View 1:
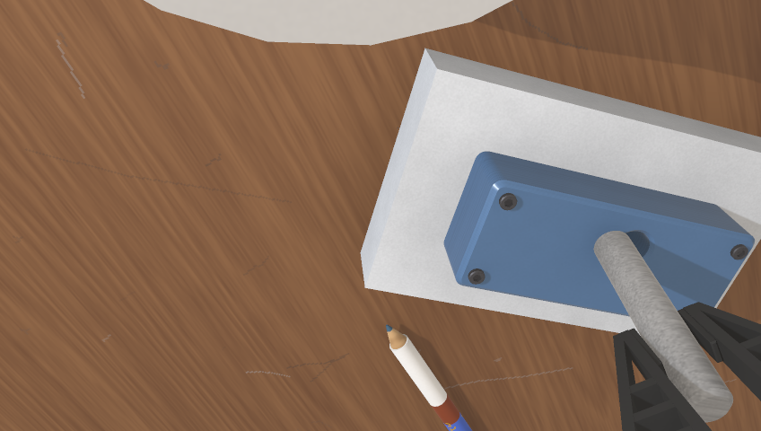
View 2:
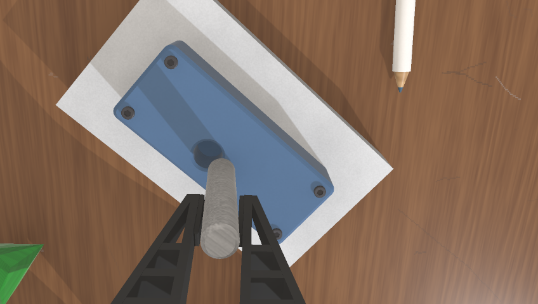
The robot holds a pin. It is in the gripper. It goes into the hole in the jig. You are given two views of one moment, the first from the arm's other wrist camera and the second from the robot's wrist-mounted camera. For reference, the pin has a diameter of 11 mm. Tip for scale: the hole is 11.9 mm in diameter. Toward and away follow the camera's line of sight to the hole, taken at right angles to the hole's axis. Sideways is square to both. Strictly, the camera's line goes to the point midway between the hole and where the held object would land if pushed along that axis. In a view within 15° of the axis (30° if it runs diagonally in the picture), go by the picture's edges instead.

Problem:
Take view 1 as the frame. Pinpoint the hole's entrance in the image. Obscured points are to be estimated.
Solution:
[632, 249]
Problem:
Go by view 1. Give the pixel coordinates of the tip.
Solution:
[610, 243]
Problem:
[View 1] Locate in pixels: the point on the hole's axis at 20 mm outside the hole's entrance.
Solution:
[662, 287]
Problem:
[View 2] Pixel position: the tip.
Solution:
[221, 170]
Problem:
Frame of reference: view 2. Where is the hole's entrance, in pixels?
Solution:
[207, 155]
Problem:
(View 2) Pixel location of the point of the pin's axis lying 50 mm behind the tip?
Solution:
[220, 222]
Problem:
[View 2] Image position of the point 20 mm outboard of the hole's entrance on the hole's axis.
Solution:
[202, 173]
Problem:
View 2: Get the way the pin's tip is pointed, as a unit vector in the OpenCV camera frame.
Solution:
[-0.09, -0.28, 0.96]
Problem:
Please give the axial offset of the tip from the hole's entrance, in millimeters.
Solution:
0 mm
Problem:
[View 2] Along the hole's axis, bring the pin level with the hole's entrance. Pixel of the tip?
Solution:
[221, 169]
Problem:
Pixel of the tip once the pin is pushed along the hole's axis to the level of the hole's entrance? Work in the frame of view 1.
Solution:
[609, 242]
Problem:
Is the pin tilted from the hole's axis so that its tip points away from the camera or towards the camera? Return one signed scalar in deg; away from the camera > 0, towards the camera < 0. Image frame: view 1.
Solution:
-0.9
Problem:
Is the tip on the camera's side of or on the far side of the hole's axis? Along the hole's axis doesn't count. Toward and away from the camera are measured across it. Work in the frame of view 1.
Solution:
camera's side
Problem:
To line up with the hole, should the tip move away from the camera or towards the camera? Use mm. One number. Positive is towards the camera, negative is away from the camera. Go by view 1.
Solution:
-7
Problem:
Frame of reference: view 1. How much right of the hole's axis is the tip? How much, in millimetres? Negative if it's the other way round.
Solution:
-4
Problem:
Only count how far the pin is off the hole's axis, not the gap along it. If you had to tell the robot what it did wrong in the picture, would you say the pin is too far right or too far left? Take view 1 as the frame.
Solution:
I'd say it's too far left.
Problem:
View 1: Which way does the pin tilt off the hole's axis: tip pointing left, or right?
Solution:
right
